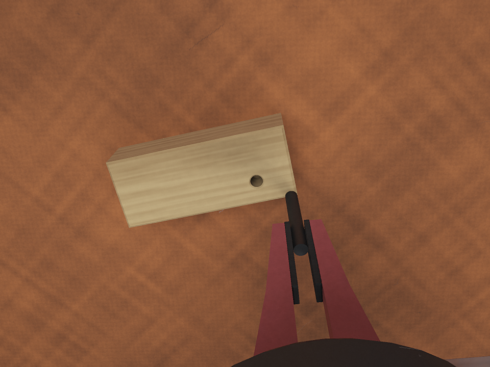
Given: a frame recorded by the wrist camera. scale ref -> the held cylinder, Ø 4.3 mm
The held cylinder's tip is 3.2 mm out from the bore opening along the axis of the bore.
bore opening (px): (256, 181)
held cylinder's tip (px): (291, 196)
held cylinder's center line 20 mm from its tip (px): (297, 228)
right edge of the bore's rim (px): (263, 181)
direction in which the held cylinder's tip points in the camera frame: [0.00, -0.48, 0.88]
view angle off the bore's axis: 22 degrees
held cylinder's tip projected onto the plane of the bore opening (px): (290, 192)
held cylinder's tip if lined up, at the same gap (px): (256, 185)
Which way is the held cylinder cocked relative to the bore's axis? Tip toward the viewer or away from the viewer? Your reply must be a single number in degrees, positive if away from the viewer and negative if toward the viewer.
-7
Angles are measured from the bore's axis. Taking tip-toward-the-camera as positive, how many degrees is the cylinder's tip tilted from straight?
7 degrees
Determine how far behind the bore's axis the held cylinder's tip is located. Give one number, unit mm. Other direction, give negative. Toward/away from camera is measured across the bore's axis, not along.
5.1
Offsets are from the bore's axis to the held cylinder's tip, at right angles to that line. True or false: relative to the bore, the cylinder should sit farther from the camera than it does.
False
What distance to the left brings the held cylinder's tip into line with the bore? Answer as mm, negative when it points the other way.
11.5
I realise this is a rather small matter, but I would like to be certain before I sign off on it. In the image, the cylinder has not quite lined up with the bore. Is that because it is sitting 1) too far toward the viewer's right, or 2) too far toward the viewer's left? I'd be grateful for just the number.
1
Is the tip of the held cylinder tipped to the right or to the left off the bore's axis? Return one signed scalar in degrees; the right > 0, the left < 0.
-1
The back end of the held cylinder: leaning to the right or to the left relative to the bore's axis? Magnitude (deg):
right, 1 degree
